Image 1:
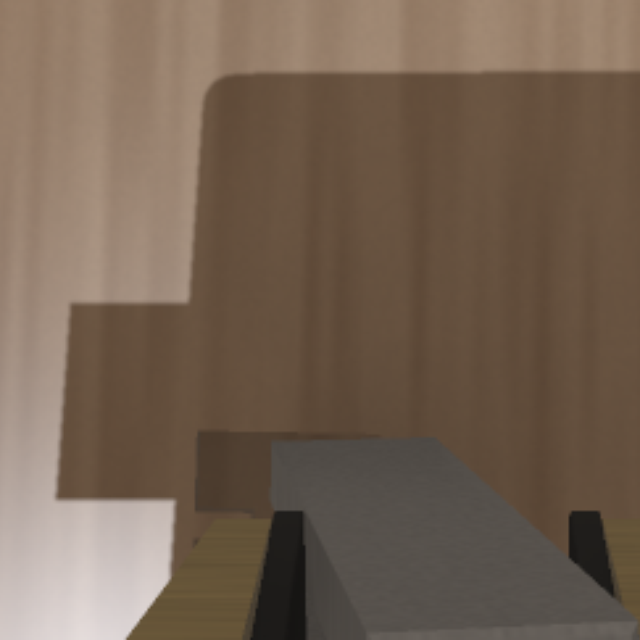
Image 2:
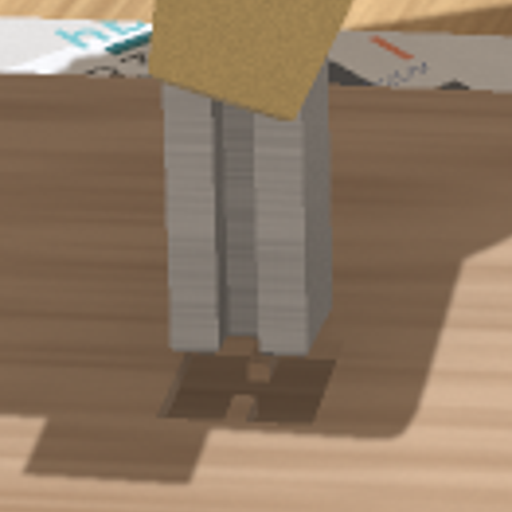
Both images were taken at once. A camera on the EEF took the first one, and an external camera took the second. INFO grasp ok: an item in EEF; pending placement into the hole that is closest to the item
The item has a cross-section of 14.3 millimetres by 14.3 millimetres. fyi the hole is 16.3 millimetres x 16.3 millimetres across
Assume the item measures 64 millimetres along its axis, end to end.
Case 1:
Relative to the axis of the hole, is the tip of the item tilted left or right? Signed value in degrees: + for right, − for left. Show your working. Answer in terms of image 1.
Tip at (352, 522)
30 mm back along its center line: (405, 609)
If it were straight, that would be at (331, 607)
The difference has a component of 73.8 px right
At about 14.37 px/mm, that's 73.8 / 14.37 = 5.1 mm
Its back end leans asin(5.1 / 30) = 10° that way, so its tip points left
Final answer: -10
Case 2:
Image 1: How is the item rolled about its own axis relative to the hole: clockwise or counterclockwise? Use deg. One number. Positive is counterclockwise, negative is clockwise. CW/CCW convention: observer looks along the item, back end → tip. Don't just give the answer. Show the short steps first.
Across its tip, its midline runs from (276, 525) to (427, 519)
Matched to the hole, that would run from (276, 523) to (427, 521)
So it's rolled about 1° counterclockwise
Final answer: 1
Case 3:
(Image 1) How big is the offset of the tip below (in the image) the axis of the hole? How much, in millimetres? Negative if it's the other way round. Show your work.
Tip at (352, 522), hole at (286, 526)
Gap along the axis ≈ 2.3 mm
Pushed straight in, it lands at (353, 517)
Its miss has a component of 9.6 px up in the image
Scale that way ≈ 11.64 px/mm
Offset = 9.6 / 11.64 = 0.8 mm
Final answer: -0.8
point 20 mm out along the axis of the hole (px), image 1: (264, 578)
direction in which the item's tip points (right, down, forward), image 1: [-0.17, 0.09, 0.98]
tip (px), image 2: (253, 331)
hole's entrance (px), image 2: (251, 379)
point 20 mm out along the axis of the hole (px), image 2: (238, 213)
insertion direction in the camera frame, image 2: [-0.01, 0.89, 0.45]
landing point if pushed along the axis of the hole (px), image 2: (254, 350)
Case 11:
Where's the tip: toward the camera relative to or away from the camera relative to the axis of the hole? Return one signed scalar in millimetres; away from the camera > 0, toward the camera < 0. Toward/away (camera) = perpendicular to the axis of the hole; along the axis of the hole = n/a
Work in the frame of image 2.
5.9
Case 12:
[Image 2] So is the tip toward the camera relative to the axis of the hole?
no
